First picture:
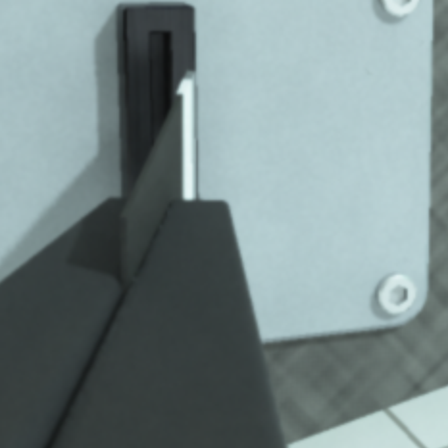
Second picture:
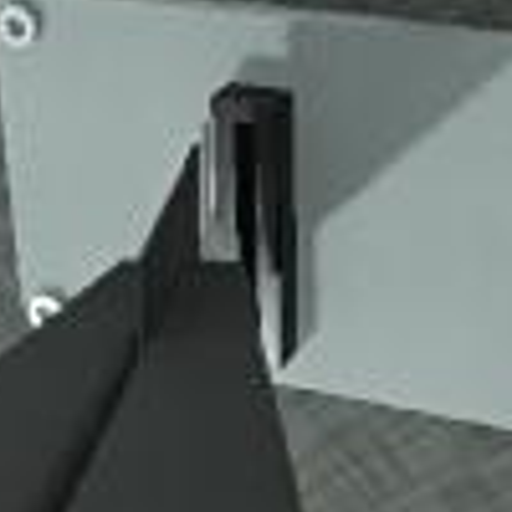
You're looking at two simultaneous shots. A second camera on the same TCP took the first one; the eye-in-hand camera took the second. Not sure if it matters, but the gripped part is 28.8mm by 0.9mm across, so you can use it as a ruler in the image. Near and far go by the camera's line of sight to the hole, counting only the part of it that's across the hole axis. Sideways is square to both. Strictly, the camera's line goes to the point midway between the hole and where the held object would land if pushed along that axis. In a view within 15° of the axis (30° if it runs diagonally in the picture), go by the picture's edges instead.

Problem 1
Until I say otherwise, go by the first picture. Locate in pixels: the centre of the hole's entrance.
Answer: x=163, y=154
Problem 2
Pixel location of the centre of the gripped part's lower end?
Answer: x=192, y=186
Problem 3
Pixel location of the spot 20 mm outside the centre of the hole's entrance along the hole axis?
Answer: x=201, y=190
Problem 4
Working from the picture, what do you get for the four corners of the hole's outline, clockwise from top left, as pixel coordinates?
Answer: x=151, y=33, x=169, y=33, x=174, y=271, x=157, y=273
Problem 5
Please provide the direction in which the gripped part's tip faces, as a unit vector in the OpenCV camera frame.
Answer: [-0.03, -0.30, 0.95]
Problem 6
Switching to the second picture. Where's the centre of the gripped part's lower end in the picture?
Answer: x=207, y=237
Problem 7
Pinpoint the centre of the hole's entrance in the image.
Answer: x=247, y=238
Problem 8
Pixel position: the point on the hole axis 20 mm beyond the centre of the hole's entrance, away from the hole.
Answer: x=171, y=309
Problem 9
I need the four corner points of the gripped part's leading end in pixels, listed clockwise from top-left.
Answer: x=203, y=123, x=210, y=124, x=211, y=345, x=204, y=345
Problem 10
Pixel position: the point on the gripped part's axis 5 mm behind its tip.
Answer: x=202, y=251
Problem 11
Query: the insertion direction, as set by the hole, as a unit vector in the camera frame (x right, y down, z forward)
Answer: [0.32, -0.38, 0.87]
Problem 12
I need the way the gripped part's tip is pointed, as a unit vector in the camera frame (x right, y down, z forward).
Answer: [-0.03, -0.30, 0.95]
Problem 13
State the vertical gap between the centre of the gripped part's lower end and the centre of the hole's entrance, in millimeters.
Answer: 6.7 mm
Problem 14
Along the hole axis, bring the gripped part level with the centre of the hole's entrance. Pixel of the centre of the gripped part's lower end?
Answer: x=231, y=216
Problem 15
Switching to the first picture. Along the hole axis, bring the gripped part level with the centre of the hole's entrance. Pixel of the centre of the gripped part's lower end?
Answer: x=179, y=175
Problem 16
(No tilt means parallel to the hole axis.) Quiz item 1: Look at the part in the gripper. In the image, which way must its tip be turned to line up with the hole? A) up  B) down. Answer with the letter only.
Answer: B
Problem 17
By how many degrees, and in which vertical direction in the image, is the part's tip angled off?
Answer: 6° up
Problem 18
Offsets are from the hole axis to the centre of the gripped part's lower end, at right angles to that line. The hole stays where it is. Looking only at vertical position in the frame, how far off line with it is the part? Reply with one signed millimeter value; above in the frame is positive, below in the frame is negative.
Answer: -2.7 mm
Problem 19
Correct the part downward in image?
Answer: No
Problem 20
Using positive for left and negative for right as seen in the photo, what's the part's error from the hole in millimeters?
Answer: -2.0 mm
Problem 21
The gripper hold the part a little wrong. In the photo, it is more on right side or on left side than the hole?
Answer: Right side
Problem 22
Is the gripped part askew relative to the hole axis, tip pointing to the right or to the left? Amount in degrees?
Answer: Right, 20 deg
